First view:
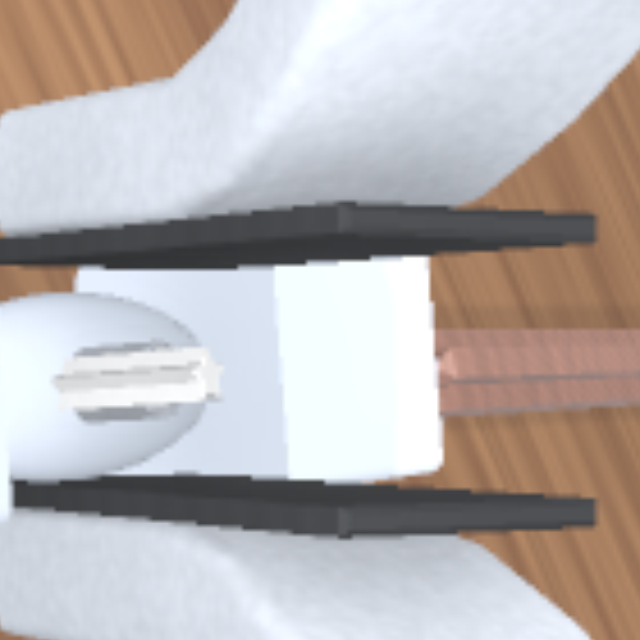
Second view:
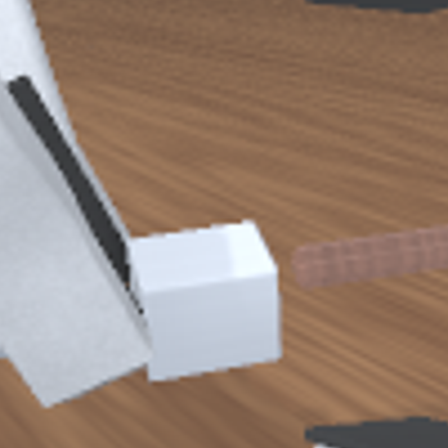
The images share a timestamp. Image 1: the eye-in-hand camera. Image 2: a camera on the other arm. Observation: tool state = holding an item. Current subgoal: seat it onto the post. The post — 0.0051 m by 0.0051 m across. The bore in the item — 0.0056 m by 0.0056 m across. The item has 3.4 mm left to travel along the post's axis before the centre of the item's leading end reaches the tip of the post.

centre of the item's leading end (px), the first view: (340, 364)
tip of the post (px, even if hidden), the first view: (412, 374)
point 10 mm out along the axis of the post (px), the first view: (322, 378)
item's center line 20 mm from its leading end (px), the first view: (141, 380)
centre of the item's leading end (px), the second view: (267, 289)
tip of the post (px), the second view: (294, 268)
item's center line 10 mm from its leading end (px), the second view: (189, 301)
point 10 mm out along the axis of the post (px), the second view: (216, 280)
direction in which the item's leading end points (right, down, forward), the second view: [0.96, -0.14, 0.26]
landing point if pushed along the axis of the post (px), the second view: (293, 285)
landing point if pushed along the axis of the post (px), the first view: (370, 363)
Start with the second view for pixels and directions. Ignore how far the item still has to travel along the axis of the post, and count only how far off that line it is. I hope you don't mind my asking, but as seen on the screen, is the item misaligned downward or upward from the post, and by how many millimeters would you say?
Downward, 2 mm
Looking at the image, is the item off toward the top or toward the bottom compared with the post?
It's off toward the bottom of the image.
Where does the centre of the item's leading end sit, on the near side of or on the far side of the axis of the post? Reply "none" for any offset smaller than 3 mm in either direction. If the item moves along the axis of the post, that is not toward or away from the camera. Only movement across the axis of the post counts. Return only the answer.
none
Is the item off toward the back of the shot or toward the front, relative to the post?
Toward the back
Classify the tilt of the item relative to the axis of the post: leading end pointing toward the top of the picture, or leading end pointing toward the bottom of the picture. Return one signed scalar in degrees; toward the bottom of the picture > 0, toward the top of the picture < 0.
-1
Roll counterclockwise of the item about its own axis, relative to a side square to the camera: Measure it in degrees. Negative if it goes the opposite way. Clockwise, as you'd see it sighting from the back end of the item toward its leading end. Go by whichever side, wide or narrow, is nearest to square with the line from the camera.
-32
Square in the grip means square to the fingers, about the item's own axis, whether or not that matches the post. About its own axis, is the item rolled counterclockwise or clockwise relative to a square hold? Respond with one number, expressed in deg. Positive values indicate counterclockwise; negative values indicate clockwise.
+3
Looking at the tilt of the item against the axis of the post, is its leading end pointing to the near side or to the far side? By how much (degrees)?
1° to the far side
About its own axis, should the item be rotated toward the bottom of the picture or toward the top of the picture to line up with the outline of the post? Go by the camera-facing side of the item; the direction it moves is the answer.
up
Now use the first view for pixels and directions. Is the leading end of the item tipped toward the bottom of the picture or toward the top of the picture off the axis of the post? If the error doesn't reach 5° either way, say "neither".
neither
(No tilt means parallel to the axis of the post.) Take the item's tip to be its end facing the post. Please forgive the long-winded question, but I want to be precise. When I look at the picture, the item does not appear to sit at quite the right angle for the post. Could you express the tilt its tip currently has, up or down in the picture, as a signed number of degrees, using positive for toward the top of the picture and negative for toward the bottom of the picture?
+2°
